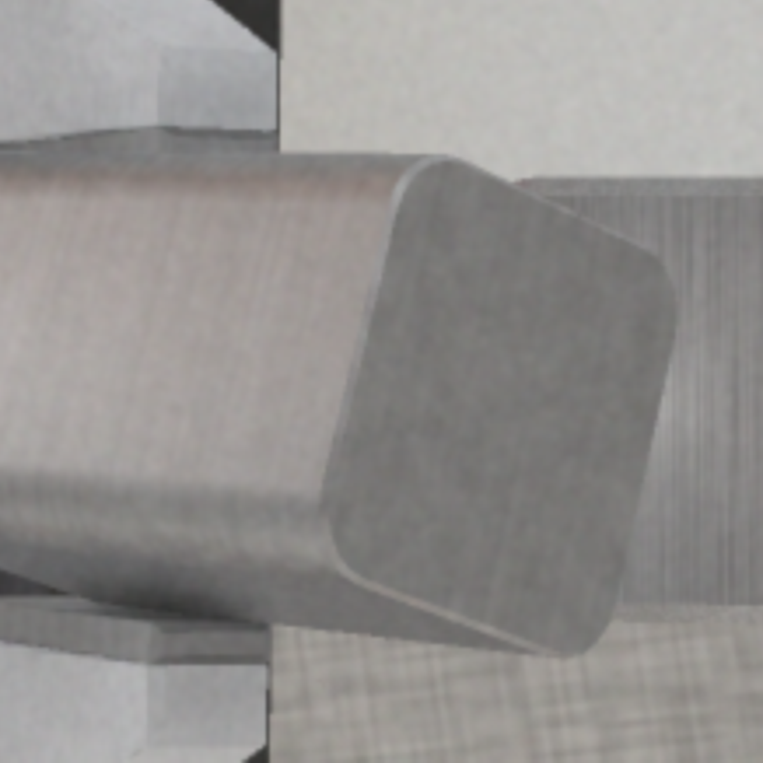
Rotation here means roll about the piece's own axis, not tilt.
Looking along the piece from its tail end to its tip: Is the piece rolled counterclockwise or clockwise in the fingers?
counterclockwise

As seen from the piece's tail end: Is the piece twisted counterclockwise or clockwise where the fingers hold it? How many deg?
counterclockwise, 16 deg

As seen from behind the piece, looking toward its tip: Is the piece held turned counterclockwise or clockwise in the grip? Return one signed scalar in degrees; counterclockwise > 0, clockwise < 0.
16

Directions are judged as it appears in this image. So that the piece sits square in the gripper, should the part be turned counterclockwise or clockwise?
counterclockwise
